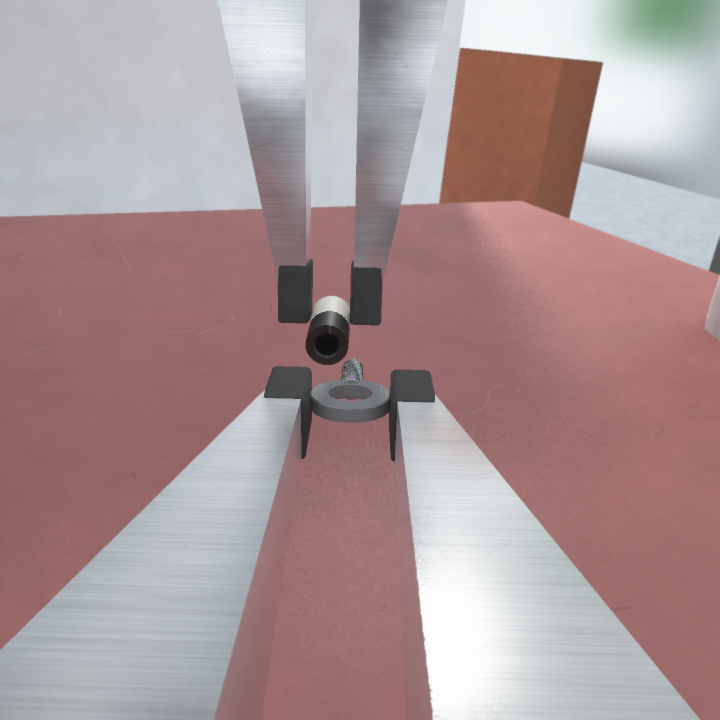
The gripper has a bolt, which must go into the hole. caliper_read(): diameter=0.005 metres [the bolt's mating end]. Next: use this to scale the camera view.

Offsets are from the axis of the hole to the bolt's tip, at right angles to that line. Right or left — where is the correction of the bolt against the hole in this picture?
Left
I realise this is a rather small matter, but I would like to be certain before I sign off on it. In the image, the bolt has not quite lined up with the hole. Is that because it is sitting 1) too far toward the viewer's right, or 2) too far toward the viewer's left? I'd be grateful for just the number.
1
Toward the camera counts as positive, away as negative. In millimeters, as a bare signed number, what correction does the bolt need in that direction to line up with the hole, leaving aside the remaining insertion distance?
-1
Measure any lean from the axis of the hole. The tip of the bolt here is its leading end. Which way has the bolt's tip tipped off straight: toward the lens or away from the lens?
Away from the lens, by 4°.
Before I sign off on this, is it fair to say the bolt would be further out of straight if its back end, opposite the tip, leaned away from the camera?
No
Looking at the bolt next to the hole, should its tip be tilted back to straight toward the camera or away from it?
Its tip should be tilted back toward the camera.
